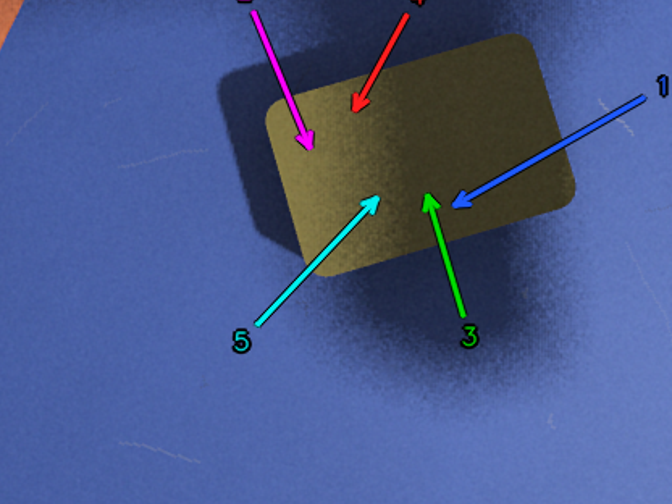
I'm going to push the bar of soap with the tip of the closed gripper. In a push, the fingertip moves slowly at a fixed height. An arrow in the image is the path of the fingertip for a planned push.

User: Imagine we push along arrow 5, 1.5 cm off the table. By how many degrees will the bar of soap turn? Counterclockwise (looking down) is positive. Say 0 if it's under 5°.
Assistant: 0
